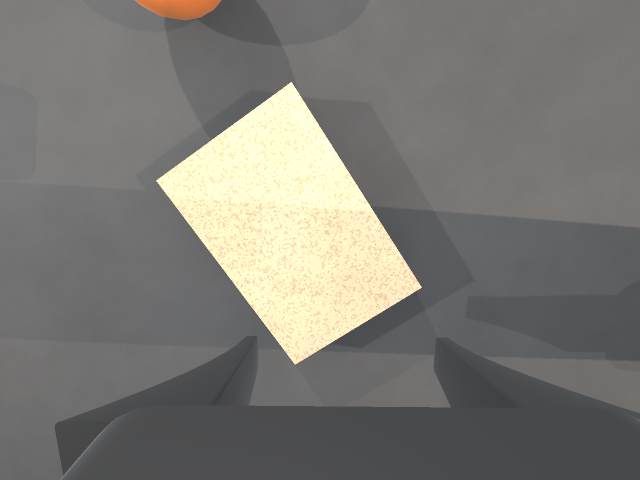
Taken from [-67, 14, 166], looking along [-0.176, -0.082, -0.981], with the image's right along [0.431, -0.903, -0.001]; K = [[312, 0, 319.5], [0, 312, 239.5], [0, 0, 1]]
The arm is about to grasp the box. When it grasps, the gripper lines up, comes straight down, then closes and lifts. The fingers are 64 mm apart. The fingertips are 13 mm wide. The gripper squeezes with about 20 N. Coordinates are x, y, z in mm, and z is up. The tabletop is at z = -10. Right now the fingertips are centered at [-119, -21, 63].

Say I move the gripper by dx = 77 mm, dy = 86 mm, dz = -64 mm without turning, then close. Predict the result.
It slips out as the fingers close.

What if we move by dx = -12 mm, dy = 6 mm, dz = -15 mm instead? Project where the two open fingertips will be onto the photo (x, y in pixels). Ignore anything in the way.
[239, 349] and [393, 350]

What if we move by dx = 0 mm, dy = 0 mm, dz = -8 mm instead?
[262, 339] and [426, 341]

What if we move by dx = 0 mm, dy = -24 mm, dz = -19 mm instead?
[318, 348] and [467, 349]

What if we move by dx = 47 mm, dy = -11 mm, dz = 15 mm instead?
[347, 262] and [565, 264]
